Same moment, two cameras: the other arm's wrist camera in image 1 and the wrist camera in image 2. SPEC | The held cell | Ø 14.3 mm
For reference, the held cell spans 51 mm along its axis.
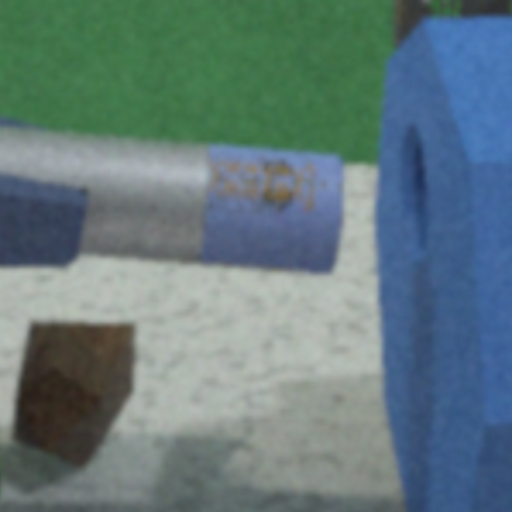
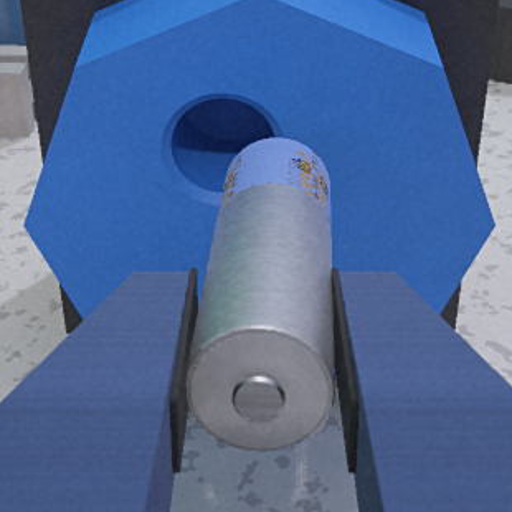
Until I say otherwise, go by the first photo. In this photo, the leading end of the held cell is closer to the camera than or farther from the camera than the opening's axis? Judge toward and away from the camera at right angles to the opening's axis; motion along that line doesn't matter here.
closer

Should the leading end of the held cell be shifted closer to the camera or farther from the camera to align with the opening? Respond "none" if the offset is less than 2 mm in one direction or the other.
farther

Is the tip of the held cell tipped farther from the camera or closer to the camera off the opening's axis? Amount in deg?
closer, 0.5°

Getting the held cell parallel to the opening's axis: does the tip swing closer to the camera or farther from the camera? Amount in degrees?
farther, 0.5°

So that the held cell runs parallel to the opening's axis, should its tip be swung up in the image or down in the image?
up

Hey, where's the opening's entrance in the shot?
(413, 194)

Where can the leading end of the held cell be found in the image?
(336, 215)

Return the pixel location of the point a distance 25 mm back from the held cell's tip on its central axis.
(126, 198)

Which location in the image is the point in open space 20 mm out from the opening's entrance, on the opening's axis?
(253, 201)

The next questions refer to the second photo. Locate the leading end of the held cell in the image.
(277, 187)

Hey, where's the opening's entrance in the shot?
(223, 151)

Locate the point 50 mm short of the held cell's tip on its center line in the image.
(259, 393)

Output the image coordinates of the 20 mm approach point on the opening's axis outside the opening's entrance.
(218, 223)

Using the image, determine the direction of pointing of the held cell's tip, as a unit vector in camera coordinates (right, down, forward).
[0.05, -0.49, 0.87]

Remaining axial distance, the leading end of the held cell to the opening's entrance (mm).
10.8 mm

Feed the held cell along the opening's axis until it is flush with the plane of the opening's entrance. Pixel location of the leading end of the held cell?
(276, 150)

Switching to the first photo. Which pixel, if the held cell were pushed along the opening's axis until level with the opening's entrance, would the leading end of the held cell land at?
(425, 211)

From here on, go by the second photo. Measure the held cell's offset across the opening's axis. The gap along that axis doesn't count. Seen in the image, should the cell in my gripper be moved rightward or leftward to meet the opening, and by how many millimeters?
Leftward, 7.6 mm

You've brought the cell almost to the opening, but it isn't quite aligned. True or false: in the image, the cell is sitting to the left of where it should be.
False
